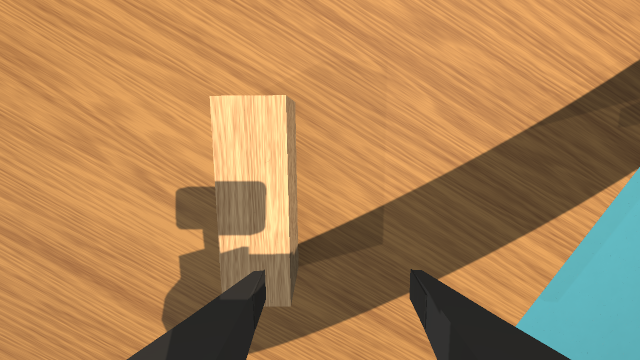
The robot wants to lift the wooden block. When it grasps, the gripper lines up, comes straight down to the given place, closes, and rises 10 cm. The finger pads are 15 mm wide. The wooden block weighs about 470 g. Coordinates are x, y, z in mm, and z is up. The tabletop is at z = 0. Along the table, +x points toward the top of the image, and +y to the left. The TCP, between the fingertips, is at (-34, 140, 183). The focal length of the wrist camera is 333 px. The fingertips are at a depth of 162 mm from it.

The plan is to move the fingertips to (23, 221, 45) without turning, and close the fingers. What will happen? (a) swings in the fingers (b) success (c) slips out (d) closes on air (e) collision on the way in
e

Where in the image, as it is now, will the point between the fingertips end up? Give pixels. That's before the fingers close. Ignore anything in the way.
(240, 146)

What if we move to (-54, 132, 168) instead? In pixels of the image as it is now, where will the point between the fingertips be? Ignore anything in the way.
(351, 304)

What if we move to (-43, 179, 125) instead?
(276, 254)

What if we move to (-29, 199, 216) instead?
(189, 309)

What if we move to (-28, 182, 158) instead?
(262, 250)
